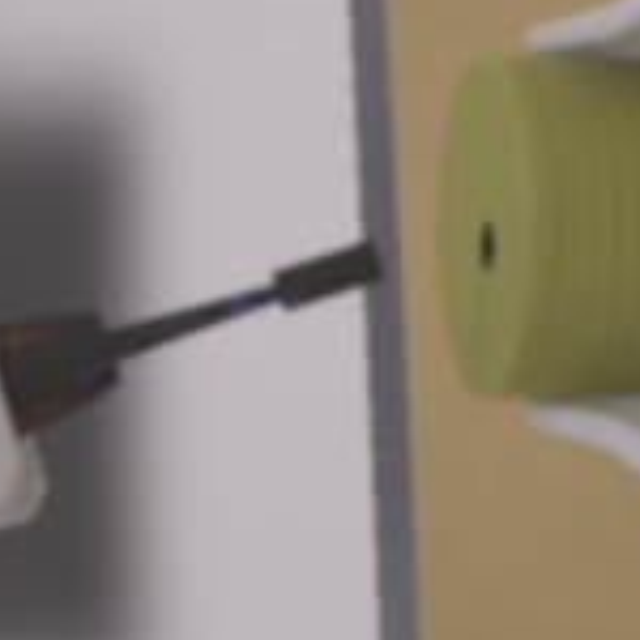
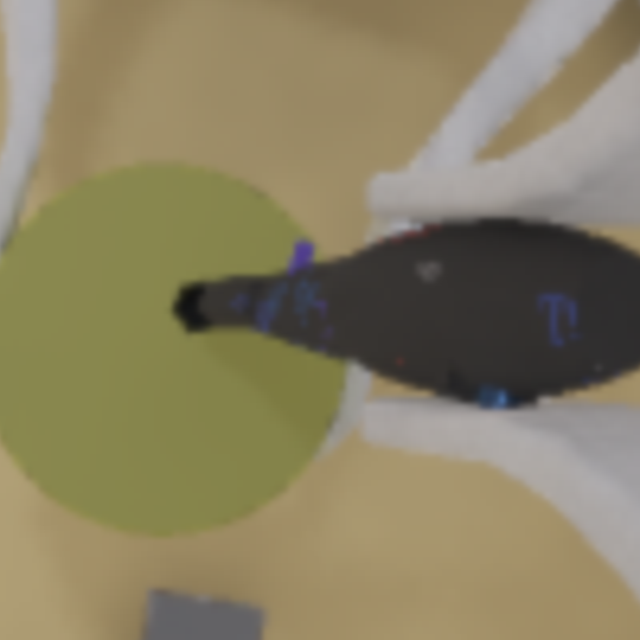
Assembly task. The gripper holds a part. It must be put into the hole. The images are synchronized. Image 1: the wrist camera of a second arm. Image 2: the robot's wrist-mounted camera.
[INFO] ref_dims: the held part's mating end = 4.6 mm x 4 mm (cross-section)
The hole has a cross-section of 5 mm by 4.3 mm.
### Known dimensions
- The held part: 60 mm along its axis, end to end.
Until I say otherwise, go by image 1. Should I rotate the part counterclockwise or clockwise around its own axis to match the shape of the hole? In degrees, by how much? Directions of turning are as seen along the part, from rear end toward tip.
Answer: Can't tell exactly from this view: probably between 9° clockwise and 21° counterclockwise. I'd look again from closer, or from another side.
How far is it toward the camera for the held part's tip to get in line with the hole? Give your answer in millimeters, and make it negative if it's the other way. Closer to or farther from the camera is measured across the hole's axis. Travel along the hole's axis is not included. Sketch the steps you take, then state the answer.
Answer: Tip at [376, 259], hole at [487, 247]
Gap along the axis ≈ 10.8 mm
Pushed straight in, it lands at [487, 259]
Its miss has a component of 0.0 px toward the camera
Scale that way ≈ 2.85 px/mm
Offset = 0.0 / 2.85 = 0.0 mm
Final answer: 0.0
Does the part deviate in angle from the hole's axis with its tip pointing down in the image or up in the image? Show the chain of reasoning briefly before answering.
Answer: Tip at [376, 259]
30 mm back along its center line: [67, 361]
If it were straight, that would be at [51, 258]
The difference has a component of 101.9 px down in the image
At about 10.98 px/mm, that's 101.9 / 10.98 = 9.3 mm
Its rear end leans asin(9.3 / 30) = 18° that way, so its tip points up in the image
Final answer: up
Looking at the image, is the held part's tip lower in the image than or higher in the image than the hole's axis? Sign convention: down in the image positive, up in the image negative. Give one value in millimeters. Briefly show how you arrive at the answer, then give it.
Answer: Tip at [376, 259], hole at [487, 247]
Gap along the axis ≈ 10.8 mm
Pushed straight in, it lands at [487, 259]
Its miss has a component of 12.2 px down in the image
Scale that way ≈ 10.56 px/mm
Offset = 12.2 / 10.56 = 1.2 mm
Final answer: +1.2
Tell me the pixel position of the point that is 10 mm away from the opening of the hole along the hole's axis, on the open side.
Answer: [384, 247]
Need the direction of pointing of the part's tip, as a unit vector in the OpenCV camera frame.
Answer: [0.94, -0.30, 0.15]
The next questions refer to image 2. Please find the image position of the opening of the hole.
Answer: [199, 306]
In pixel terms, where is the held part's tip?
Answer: [222, 302]
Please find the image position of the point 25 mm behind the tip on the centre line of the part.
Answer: [353, 305]
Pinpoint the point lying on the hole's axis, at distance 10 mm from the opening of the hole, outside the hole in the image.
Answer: [208, 298]
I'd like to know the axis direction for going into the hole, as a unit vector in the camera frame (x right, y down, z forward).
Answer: [0.02, 0.10, 1.00]
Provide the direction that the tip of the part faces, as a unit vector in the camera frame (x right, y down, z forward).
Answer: [-0.28, 0.01, 0.96]
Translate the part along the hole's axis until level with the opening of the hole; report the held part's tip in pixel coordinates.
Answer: [211, 310]
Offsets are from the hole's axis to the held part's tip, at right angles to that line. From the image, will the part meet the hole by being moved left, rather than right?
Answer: Yes
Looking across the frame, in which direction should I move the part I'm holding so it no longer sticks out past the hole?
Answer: To the left.
